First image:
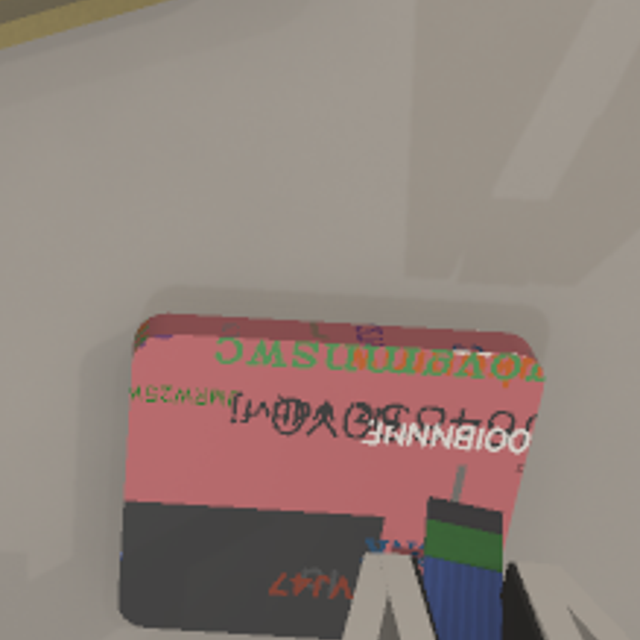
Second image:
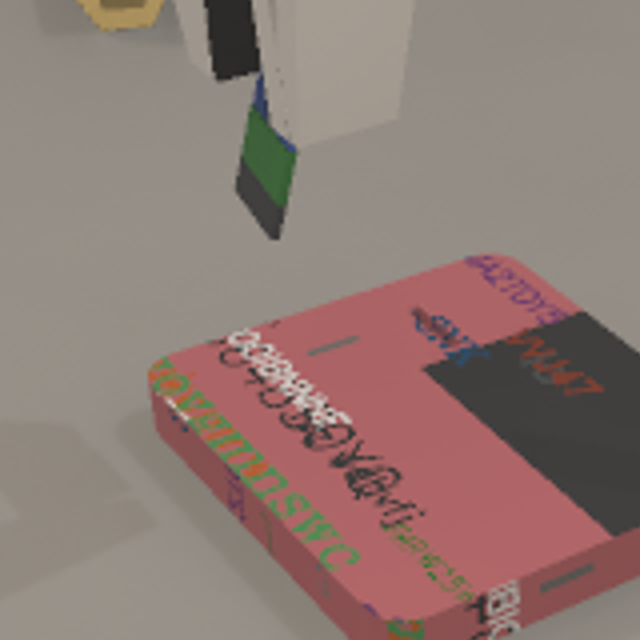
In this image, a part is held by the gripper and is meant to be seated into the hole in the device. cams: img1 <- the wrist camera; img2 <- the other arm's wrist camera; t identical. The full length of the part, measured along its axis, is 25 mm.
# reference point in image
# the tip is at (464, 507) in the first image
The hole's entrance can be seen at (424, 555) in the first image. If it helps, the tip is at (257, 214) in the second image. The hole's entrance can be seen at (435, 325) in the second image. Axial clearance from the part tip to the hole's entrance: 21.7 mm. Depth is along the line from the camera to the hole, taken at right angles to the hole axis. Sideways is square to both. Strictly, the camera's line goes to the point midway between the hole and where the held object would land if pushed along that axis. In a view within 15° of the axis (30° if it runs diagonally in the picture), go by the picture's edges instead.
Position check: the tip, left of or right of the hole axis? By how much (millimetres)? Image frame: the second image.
Left, 17.9 mm

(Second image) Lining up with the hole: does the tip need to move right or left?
Right

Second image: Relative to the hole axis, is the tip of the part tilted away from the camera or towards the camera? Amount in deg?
Away, 3°

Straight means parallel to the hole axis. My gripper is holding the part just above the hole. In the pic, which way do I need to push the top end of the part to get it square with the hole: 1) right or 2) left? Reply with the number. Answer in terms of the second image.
2

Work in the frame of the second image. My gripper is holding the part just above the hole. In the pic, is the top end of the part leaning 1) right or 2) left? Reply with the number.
1

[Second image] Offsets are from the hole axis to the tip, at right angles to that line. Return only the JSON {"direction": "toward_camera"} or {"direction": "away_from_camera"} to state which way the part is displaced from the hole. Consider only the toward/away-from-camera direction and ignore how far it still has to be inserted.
{"direction": "toward_camera"}

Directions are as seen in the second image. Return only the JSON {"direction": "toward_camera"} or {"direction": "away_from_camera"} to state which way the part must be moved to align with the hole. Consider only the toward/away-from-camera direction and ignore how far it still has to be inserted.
{"direction": "away_from_camera"}

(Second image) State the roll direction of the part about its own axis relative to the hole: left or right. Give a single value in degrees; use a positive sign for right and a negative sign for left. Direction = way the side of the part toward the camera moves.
-4

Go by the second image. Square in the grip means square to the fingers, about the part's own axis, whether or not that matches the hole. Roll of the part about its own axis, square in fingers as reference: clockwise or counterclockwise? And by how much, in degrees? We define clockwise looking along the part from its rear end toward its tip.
Clockwise, 3°
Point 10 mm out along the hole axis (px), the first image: (436, 596)
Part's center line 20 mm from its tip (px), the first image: (460, 631)
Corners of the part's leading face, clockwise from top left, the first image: (429, 496), (503, 512), (500, 518), (426, 502)
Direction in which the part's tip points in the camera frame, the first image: [0.23, -0.67, 0.70]
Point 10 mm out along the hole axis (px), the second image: (431, 248)
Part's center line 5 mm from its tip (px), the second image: (265, 171)
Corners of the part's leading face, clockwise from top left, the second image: (234, 189), (244, 189), (280, 238), (269, 239)
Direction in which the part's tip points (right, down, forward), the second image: [-0.30, 0.72, 0.62]
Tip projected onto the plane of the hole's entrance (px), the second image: (275, 393)
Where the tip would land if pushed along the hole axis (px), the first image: (435, 420)

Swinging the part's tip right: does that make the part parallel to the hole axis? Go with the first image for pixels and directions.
No

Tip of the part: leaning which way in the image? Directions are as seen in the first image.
Right
